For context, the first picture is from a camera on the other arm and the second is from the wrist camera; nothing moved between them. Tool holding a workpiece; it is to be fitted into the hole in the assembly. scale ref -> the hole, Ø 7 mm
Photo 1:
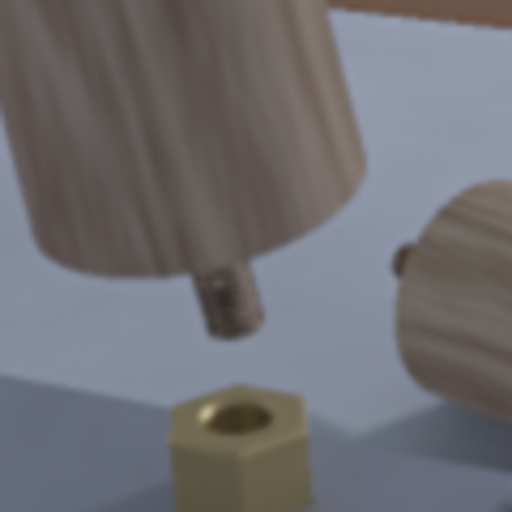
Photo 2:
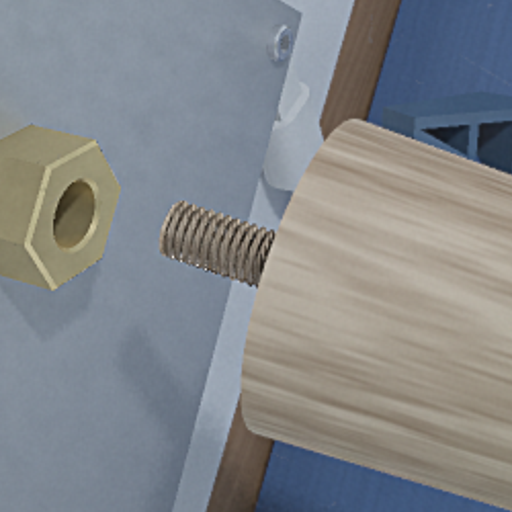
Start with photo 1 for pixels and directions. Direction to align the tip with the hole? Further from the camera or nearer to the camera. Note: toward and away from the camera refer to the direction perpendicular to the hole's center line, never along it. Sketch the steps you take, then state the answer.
Photo 1: tip at (236, 326), hole at (238, 416)
Photo 2: tip at (171, 227), hole at (77, 215)
Let g be the gap along the axis, d the offset away from photo 1's camera, and s the offset to the right in photo 1
s ≈ 0.5 mm
In photo 1 it looks 8.8 mm out along the axis: 0.88 g + 0.47 d = 8.8
In photo 2 it looks 9.3 mm out along the axis: 0.83 g - 0.48 d - 0.31 s = 9.3
Solving: g = 10.7 mm, d = -1.3 mm
Answer: further
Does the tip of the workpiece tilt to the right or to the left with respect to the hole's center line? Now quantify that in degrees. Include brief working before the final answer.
Tip at (236, 326)
30 mm back along its center line: (161, 41)
If it were straight, that would be at (211, 23)
The difference has a component of 50.9 px to the left
At about 11.42 px/mm, that's 50.9 / 11.42 = 4.5 mm
Its tail end leans asin(4.5 / 30) = 9° that way, so its tip points to the right
Answer: 9° right
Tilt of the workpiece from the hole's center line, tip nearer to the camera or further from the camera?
further
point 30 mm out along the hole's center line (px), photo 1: (214, 132)
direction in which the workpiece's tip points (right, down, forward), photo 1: [0.14, 0.83, 0.55]
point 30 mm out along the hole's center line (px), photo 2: (336, 283)
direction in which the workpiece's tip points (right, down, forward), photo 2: [-0.93, -0.26, 0.27]
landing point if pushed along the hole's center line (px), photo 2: (85, 205)
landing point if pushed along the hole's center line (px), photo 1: (243, 422)
